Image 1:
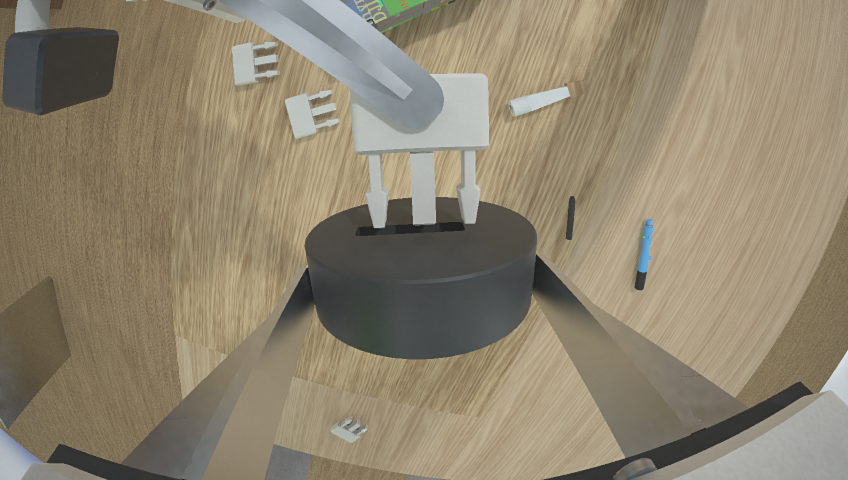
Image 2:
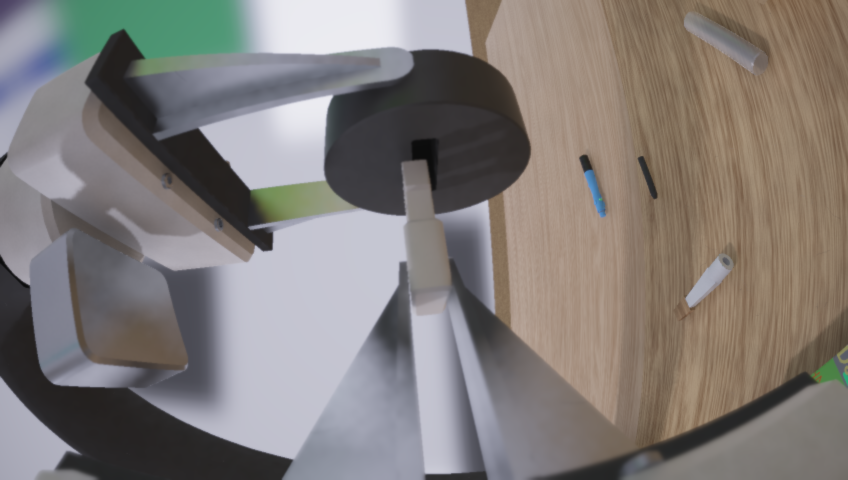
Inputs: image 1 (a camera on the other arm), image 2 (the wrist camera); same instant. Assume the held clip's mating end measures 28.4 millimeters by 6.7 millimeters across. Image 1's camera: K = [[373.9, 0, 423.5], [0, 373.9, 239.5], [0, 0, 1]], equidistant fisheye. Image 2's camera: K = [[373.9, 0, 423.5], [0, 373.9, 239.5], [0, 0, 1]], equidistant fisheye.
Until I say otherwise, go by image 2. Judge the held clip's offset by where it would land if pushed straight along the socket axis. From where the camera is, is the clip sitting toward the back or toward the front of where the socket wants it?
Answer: back
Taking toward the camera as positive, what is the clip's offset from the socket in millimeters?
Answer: -3.6 mm
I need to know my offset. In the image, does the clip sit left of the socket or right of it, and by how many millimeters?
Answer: Left of it, 3.7 mm
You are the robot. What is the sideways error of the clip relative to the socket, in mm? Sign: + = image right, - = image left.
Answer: -3.7 mm
